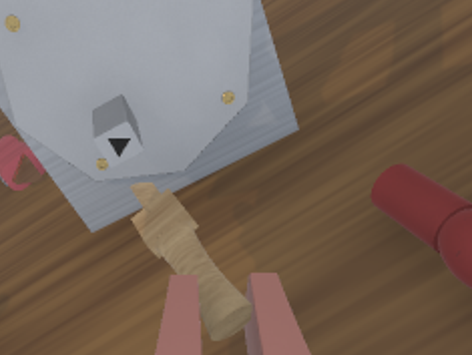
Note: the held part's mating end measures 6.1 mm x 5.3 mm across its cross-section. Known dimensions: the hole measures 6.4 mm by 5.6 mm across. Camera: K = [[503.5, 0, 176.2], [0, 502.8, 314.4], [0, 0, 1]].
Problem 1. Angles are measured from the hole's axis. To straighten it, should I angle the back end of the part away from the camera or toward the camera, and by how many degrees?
Away from the camera, 4 degrees

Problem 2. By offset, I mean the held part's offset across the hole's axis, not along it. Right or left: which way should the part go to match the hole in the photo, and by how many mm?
Left, 3 mm

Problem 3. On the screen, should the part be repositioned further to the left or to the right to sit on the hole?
It should be repositioned further to the left.

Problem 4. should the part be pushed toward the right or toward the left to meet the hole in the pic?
toward the left

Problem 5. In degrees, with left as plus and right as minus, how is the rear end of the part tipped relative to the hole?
-11°

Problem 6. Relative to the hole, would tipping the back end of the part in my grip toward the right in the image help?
No

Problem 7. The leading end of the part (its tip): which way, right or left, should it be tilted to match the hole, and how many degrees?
Right, 11°
